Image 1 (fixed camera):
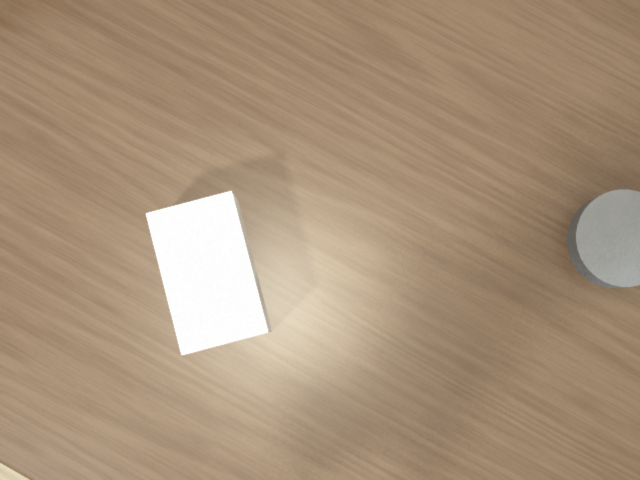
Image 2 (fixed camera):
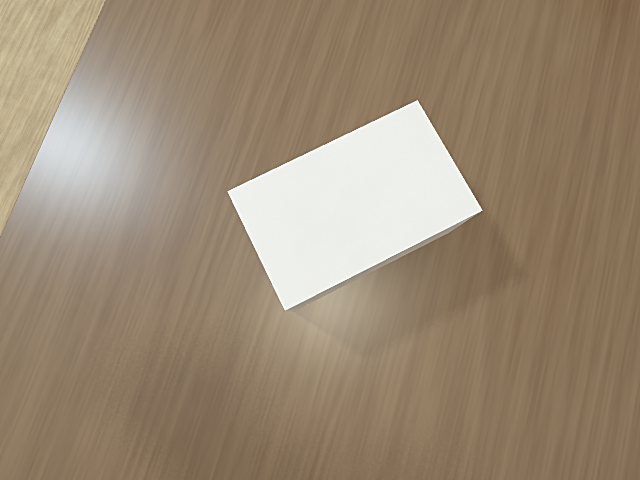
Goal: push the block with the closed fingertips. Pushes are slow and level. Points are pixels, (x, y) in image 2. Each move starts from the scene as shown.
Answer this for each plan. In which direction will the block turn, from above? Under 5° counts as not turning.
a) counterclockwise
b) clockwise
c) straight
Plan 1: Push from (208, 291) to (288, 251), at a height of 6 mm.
c
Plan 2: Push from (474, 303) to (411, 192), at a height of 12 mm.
a
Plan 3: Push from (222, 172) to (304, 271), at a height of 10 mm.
a
